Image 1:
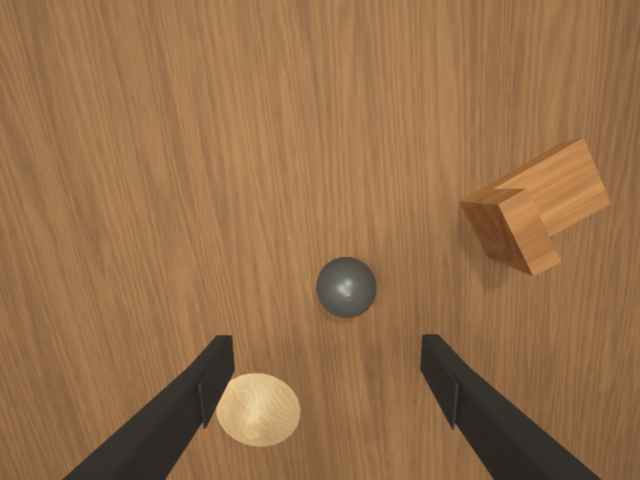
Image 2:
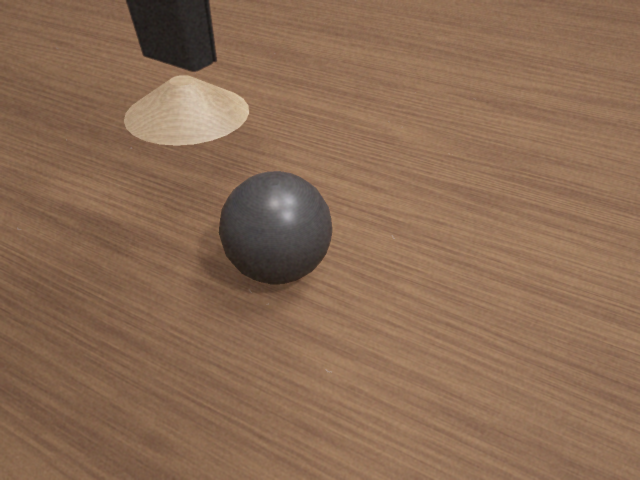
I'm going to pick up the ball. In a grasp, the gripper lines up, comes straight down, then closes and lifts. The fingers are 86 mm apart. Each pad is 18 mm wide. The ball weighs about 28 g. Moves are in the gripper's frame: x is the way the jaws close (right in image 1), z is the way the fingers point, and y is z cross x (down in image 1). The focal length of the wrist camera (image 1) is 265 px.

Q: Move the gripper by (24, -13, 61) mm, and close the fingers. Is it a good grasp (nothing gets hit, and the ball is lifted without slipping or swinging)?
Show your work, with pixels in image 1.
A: Open fingertips: (297, 280) and (424, 279)
Their height above the table: 40 mm
Way in: clear.
The fingers overlap it by 5 mm from their tips.
They meet a corner or a slope.
That's too steep for friction to hold.
Answer: No

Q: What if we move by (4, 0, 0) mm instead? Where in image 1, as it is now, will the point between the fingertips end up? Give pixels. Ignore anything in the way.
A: (335, 352)

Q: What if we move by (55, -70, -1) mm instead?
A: (460, 196)

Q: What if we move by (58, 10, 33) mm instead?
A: (425, 334)

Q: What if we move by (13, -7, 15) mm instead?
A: (351, 322)
